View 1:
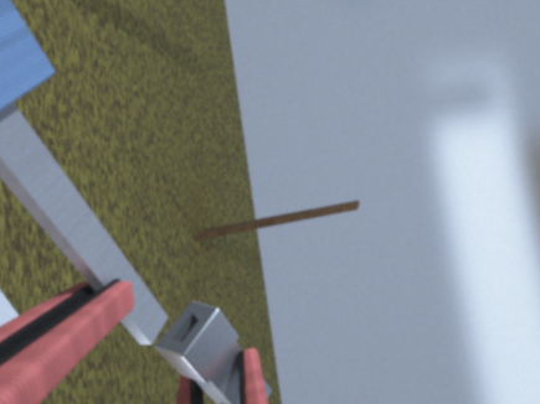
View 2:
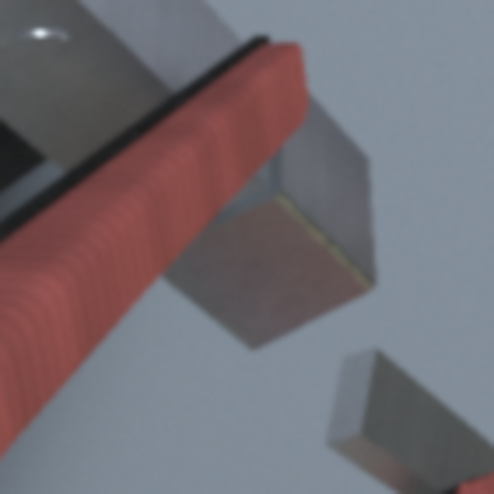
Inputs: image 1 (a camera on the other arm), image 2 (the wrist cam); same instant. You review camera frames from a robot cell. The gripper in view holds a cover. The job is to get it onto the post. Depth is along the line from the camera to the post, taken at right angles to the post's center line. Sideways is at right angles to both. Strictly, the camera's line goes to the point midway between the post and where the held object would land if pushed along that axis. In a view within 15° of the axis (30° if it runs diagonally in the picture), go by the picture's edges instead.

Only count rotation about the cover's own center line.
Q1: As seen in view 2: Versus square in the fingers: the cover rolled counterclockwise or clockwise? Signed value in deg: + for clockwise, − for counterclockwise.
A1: -31
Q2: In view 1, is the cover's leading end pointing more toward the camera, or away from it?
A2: toward
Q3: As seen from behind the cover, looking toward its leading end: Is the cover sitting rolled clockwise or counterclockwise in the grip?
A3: counterclockwise
